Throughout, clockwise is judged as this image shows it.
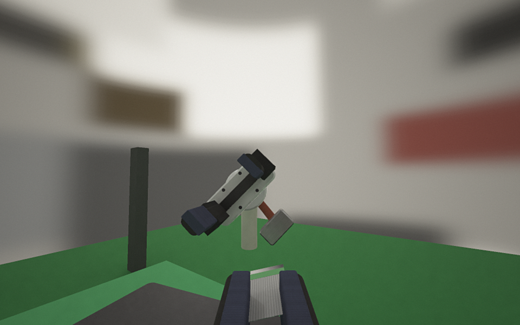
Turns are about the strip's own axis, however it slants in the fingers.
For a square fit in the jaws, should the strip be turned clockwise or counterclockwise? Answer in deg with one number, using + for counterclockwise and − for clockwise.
-12.1
